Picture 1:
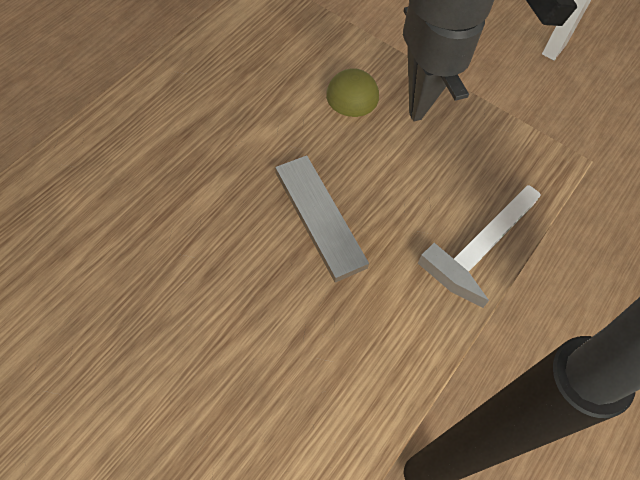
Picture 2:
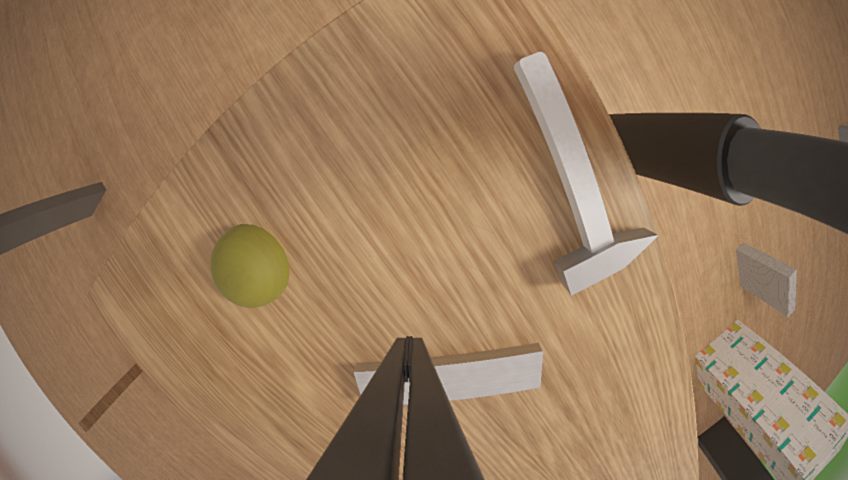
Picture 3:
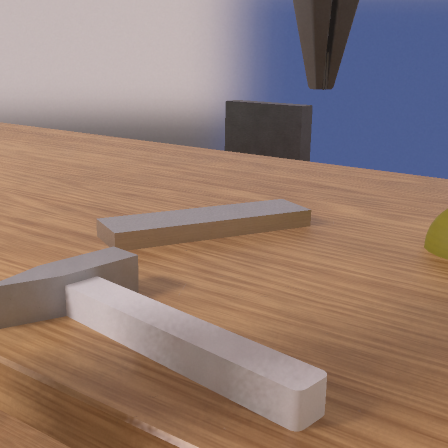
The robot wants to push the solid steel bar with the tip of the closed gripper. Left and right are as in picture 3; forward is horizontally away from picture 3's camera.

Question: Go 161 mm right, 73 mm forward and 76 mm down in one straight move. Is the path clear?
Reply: Yes
